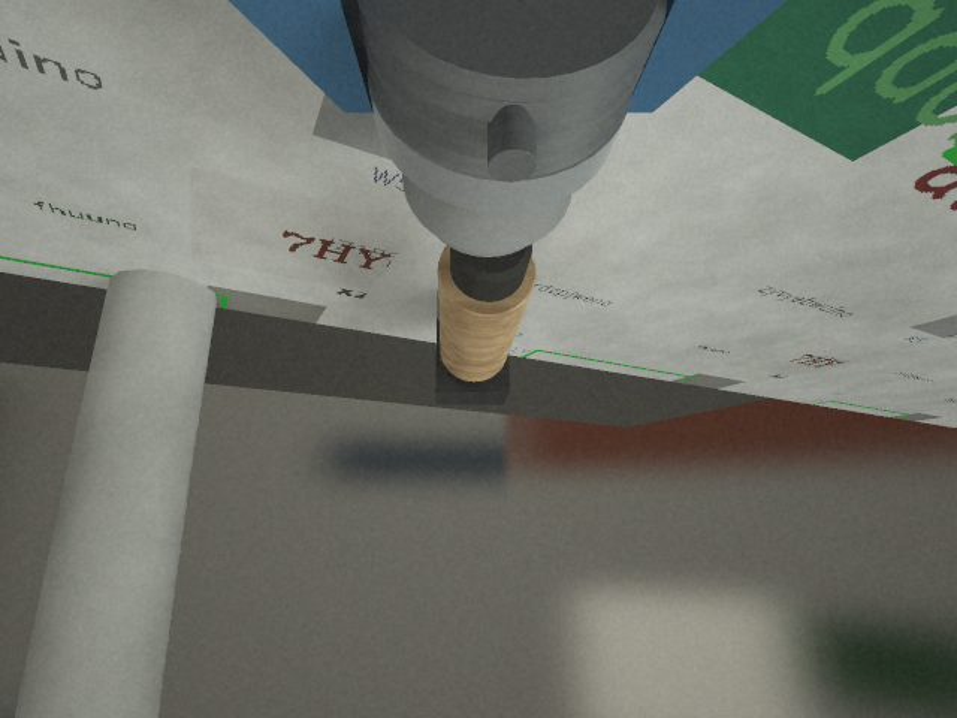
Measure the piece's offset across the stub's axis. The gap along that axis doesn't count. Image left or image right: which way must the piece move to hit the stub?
Image right

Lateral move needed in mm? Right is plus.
3.5 mm

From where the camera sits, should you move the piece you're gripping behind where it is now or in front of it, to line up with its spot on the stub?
In front
